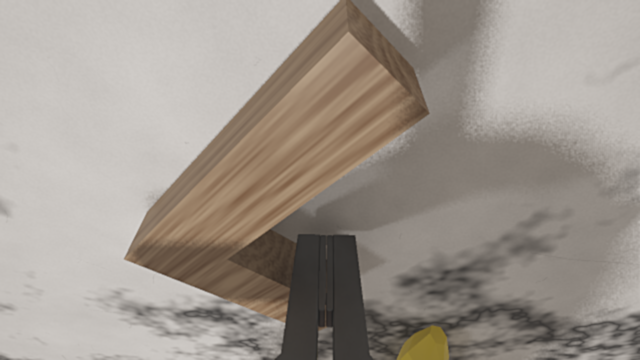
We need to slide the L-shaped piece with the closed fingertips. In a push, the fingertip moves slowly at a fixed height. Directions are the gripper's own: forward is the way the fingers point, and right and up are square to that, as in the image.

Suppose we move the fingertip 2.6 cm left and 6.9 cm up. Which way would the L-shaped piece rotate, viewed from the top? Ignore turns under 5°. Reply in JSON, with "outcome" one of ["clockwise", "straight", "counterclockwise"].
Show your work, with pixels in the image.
The push goes from (326, 245) to (218, 72).
In the image, it goes mostly up.
The center of mass is at (262, 222).
The push's line passes right of the center of mass.
Pushing up, right of the center of mass, turns it counterclockwise.
Answer: {"outcome": "counterclockwise"}
